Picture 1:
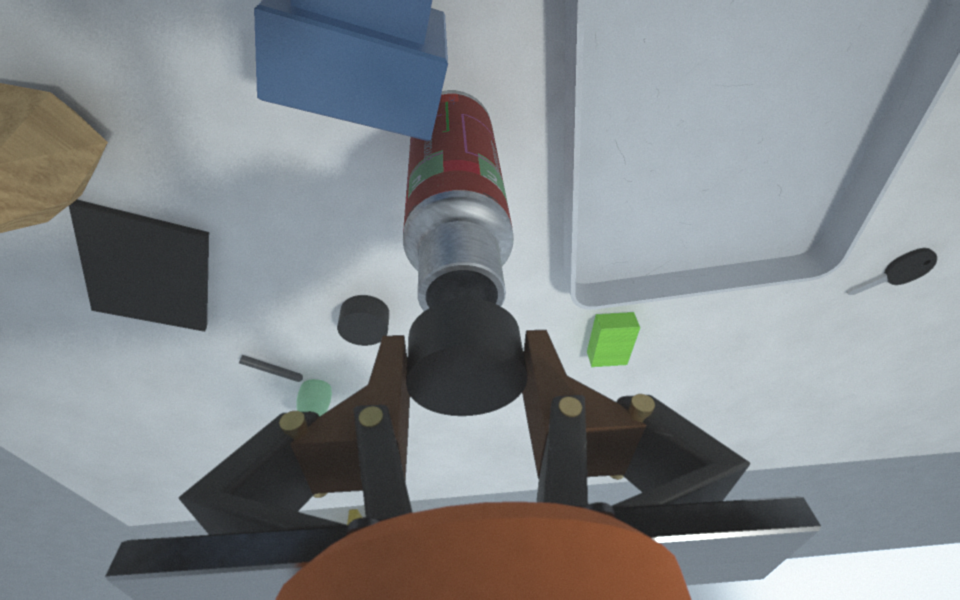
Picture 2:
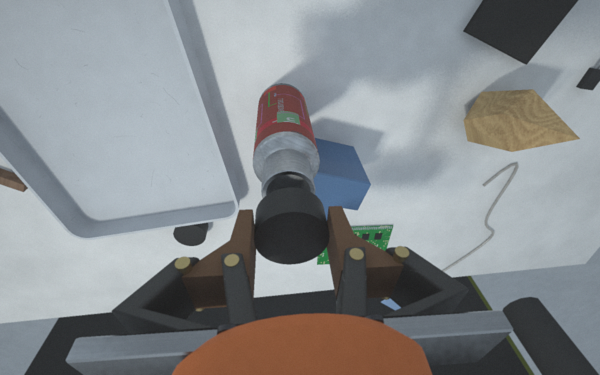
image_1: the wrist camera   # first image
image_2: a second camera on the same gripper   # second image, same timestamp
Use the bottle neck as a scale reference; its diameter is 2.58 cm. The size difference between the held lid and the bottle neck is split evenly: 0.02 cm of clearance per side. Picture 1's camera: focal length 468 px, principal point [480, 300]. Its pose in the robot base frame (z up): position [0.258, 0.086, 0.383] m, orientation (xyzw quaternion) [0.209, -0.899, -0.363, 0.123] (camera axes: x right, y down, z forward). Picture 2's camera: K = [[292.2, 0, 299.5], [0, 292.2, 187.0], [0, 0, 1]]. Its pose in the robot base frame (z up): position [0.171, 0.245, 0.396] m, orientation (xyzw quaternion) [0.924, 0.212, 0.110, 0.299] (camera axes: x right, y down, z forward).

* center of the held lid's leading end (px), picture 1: [464, 337]
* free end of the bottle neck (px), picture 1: [462, 297]
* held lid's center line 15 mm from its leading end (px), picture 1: [467, 383]
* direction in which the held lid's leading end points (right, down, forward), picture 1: [-0.07, -0.71, 0.71]
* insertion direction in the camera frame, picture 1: [-0.07, -0.71, 0.71]
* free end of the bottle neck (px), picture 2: [288, 192]
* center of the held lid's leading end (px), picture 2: [290, 214]
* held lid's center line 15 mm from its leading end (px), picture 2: [292, 240]
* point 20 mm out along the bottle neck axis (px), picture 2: [290, 222]
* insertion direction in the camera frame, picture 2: [-0.08, -0.60, 0.80]
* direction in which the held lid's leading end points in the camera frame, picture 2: [-0.08, -0.60, 0.80]
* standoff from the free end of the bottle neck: 15 mm
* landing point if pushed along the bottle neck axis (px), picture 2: [288, 192]
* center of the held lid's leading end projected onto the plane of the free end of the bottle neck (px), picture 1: [462, 297]
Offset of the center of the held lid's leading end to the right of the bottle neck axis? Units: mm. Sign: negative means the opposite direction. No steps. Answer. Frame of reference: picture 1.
0
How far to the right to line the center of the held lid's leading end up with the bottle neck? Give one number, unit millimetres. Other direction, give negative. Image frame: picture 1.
0
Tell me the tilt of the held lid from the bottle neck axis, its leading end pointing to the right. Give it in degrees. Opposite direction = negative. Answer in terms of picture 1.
0
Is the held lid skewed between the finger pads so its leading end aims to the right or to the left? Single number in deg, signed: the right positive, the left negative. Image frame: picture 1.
0
